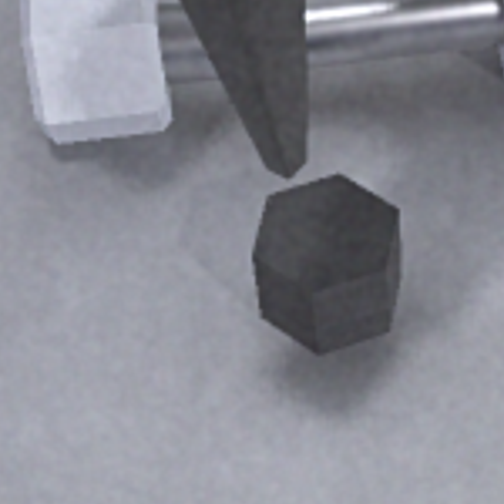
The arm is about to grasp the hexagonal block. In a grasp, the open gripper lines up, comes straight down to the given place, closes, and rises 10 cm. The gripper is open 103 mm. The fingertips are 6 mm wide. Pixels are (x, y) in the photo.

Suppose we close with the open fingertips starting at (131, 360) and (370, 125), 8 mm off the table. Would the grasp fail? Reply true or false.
true
